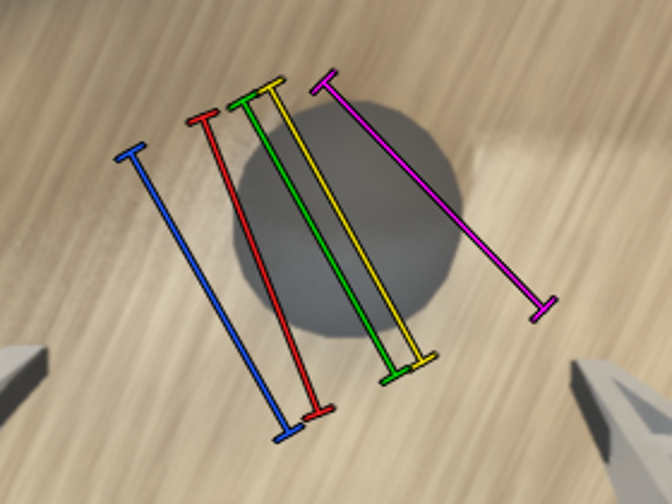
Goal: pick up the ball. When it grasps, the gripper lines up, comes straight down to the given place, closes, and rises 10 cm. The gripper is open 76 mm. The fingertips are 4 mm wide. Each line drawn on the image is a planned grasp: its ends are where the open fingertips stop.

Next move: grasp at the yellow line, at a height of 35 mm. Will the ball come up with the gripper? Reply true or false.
true
